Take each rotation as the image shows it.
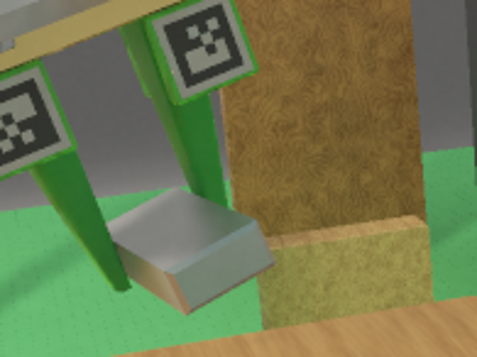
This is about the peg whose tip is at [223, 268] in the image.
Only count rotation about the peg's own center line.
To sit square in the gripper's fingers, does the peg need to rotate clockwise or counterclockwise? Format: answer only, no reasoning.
clockwise
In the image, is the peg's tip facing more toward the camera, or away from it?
toward
